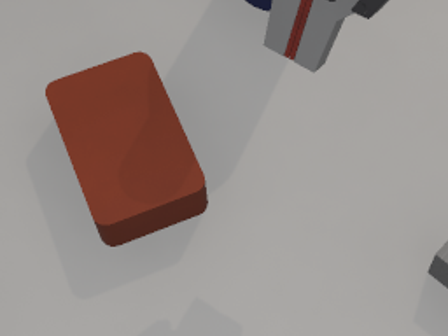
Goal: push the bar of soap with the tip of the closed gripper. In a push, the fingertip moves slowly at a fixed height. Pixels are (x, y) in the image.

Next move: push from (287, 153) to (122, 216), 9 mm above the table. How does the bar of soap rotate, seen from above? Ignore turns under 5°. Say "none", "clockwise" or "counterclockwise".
clockwise
